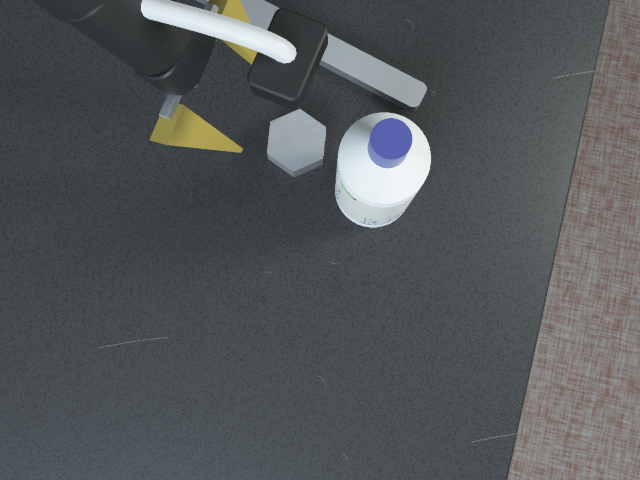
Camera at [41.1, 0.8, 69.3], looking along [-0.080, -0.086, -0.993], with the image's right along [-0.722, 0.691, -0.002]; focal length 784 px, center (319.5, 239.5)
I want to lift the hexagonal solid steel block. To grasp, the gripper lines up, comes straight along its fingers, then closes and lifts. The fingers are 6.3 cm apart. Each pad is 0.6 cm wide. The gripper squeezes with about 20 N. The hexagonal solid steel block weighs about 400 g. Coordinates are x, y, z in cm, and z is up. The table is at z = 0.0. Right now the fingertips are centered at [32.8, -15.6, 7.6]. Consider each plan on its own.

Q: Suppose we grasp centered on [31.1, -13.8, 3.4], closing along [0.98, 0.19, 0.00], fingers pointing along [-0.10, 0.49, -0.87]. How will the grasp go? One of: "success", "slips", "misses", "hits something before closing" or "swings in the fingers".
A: misses

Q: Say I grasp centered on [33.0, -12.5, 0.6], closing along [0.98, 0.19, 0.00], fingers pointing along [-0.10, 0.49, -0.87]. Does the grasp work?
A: No.
